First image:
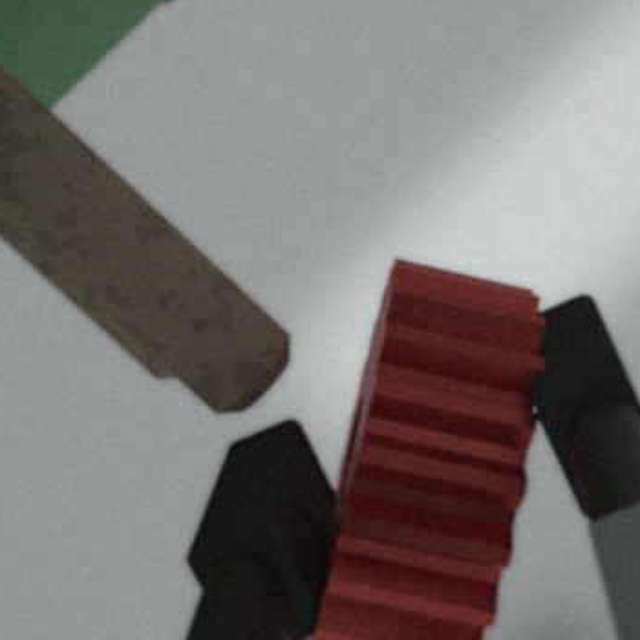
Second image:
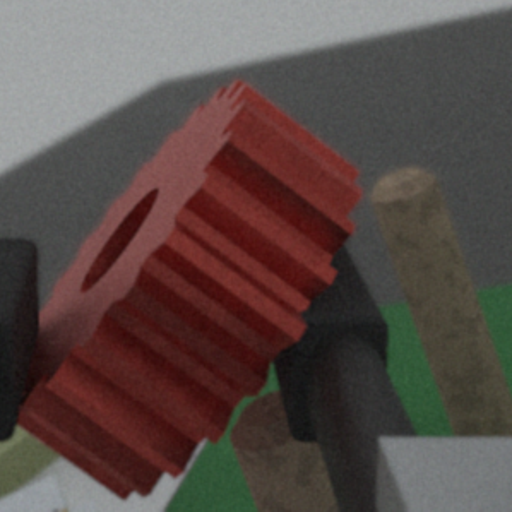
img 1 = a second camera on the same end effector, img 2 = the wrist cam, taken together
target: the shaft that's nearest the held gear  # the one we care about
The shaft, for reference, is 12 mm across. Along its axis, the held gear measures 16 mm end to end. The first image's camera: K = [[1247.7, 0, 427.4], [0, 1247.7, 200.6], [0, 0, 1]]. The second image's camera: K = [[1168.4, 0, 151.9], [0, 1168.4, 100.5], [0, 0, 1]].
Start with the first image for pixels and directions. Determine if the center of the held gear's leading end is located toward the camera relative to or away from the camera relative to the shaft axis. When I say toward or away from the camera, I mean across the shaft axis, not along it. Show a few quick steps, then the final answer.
The first image: leading end at [348, 458], shaft at [265, 385]
The second image: leading end at [230, 322], shaft at [271, 407]
Let g be the gap along the axis, d the offset away from the first image's camera, and s the offset downward in the first image
s ≈ -0.2 mm
In the first image it looks 12.4 mm out along the axis: 0.99 g - 0.16 d = 12.4
In the second image it looks 10.4 mm out along the axis: 0.9 g + 0.39 d - 0.17 s = 10.4
Solving: g = 12.3 mm, d = -1.7 mm
Answer: toward
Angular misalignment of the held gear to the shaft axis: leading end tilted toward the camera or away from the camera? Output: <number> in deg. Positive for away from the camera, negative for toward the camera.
12
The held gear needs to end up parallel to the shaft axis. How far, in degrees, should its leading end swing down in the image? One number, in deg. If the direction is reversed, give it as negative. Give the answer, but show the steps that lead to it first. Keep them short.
Leading end at [348, 458]
10 mm back along its center line: [434, 478]
If it were straight, that would be at [411, 516]
The difference has a component of 44.3 px up in the image
At about 8.99 px/mm, that's 44.3 / 8.99 = 4.9 mm
Its back end leans asin(4.9 / 10) = 29° that way, so its leading end points down in the image
Answer: -29
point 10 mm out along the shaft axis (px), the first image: [329, 444]
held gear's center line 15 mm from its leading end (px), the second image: [128, 246]
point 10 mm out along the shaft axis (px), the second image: [242, 332]
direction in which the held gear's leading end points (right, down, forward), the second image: [0.79, 0.60, 0.11]
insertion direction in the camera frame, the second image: [0.35, 0.92, 0.17]
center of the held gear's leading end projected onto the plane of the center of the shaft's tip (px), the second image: [266, 415]
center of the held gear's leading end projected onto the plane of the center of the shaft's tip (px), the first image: [268, 385]
